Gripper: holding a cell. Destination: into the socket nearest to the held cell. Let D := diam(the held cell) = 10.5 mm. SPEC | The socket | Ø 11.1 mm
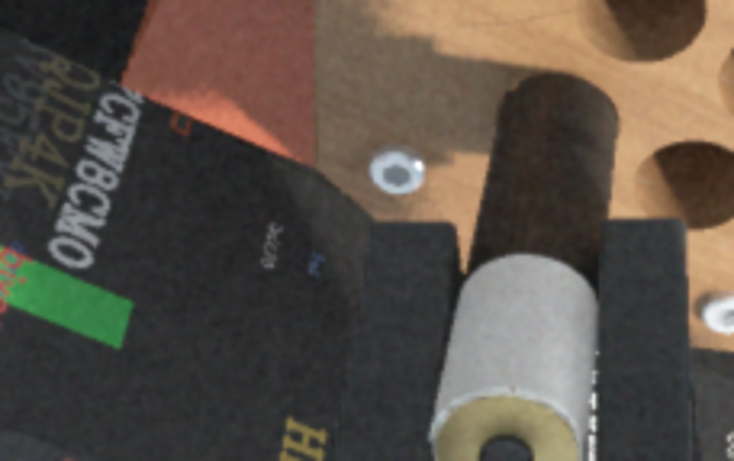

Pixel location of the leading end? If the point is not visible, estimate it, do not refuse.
[558, 124]
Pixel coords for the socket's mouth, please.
[557, 123]
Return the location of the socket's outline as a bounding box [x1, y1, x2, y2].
[494, 73, 619, 170]
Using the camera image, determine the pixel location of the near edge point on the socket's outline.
[560, 73]
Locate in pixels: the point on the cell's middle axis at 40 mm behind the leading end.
[513, 414]
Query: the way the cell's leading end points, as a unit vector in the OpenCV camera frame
[0.02, -0.60, 0.80]
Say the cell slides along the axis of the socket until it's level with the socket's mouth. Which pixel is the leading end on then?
[558, 116]
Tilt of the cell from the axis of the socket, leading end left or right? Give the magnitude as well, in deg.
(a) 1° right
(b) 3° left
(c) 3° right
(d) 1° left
c
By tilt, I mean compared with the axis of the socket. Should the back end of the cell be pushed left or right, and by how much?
Right, 3°
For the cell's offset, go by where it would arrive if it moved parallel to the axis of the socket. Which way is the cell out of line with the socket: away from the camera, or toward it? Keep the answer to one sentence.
It is out of line toward the camera.
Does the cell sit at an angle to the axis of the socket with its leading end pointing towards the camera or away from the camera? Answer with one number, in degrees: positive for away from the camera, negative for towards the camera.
10
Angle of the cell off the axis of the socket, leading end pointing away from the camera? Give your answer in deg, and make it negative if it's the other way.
10
